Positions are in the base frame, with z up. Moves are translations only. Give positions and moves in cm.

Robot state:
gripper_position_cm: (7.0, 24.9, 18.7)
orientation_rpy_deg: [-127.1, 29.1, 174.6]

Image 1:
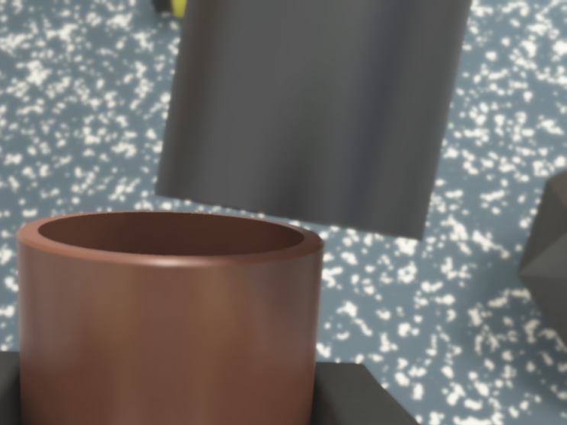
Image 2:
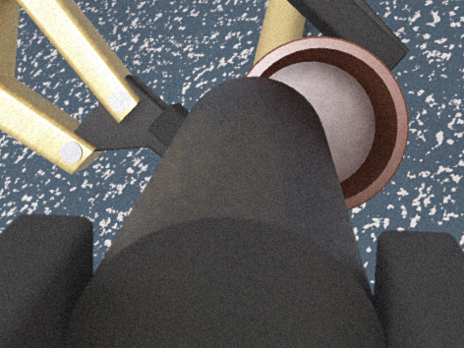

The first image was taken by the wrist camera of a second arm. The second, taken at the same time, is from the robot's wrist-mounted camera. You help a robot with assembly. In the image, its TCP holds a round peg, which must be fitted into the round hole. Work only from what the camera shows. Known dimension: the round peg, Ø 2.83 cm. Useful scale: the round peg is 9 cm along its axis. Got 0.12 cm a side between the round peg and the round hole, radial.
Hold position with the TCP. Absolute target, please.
(7.0, 24.9, 18.7)
